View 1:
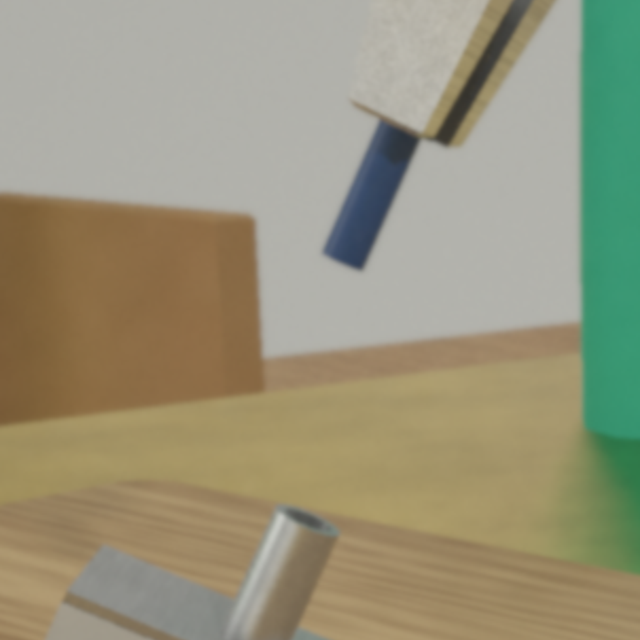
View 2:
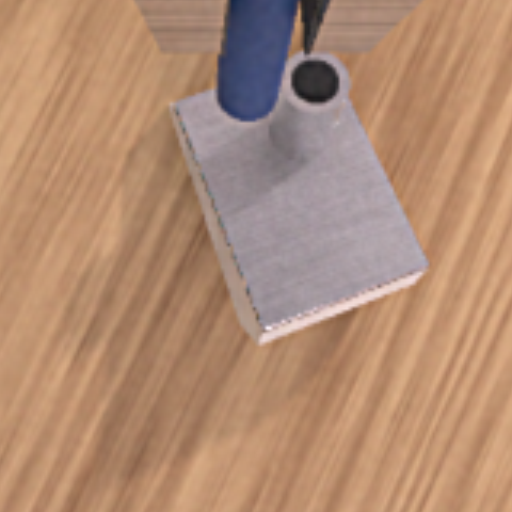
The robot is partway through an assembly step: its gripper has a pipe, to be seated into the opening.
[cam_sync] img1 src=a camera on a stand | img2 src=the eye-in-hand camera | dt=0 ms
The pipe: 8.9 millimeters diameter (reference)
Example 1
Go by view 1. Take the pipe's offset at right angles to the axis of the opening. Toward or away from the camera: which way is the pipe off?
Away from the camera
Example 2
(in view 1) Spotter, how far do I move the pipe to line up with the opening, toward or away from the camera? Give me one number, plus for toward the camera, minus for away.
+22.5 mm
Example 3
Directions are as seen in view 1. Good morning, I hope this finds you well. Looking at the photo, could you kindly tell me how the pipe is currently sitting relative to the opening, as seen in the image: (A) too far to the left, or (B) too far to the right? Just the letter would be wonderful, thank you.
A
